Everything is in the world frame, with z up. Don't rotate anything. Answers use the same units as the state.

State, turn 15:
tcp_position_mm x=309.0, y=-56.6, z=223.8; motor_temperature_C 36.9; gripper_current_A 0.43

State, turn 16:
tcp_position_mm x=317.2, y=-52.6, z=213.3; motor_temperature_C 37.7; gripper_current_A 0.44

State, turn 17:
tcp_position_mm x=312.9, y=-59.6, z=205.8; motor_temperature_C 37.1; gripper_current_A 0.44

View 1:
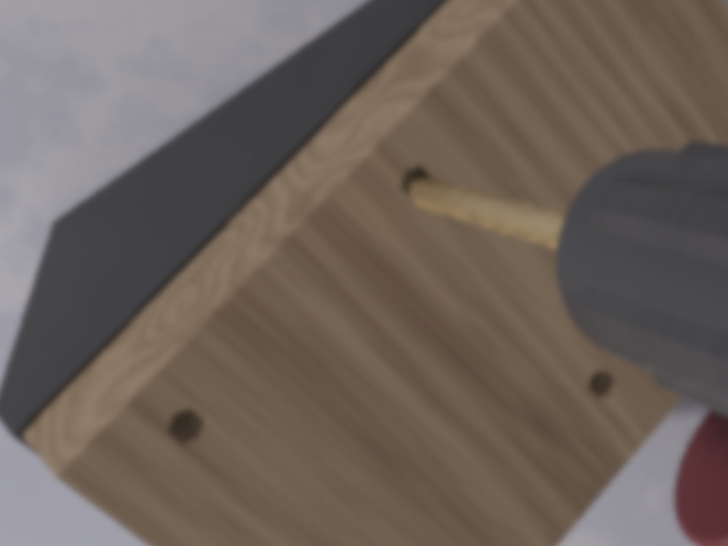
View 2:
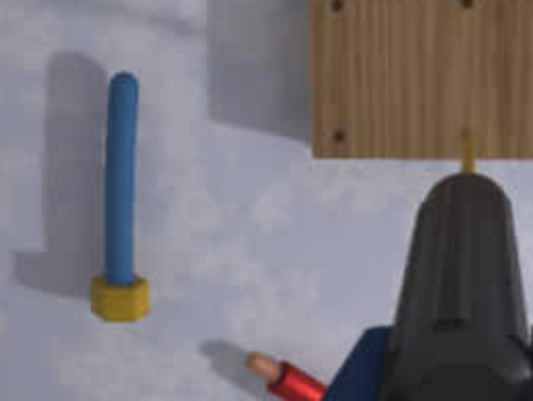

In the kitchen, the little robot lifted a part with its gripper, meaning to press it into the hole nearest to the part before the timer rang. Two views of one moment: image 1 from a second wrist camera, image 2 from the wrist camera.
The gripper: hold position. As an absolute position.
x=312.9, y=-59.6, z=205.8

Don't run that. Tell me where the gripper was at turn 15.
x=309.0, y=-56.6, z=223.8

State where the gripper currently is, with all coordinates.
x=312.9, y=-59.6, z=205.8
